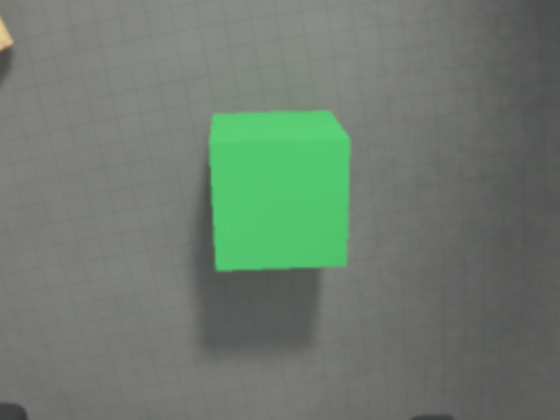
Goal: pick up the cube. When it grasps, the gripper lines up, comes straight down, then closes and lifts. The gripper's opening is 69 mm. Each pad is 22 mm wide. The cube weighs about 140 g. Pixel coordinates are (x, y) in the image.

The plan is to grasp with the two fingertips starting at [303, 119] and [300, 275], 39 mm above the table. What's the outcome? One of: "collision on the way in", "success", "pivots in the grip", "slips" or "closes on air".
success
